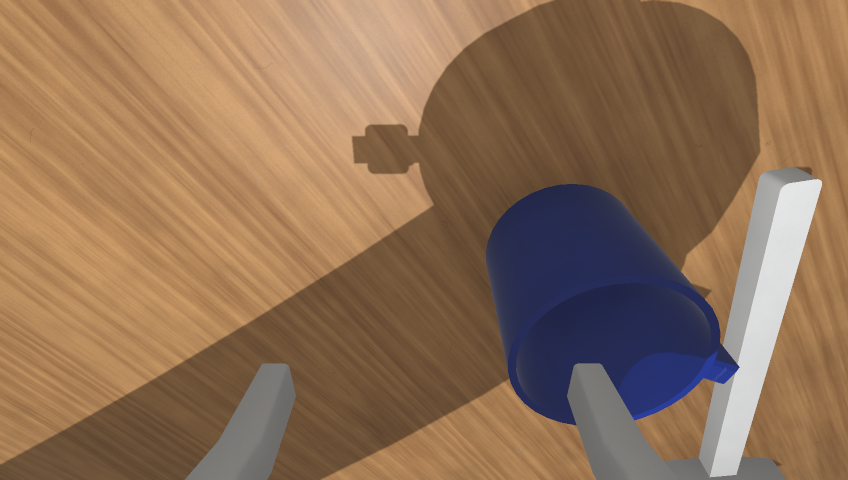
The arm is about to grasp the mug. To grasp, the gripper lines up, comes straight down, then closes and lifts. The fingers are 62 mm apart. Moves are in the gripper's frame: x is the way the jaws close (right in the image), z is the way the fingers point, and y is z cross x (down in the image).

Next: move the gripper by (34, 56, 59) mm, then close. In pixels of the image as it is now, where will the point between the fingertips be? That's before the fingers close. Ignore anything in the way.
(515, 363)

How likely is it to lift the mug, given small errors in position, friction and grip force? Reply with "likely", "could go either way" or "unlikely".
unlikely
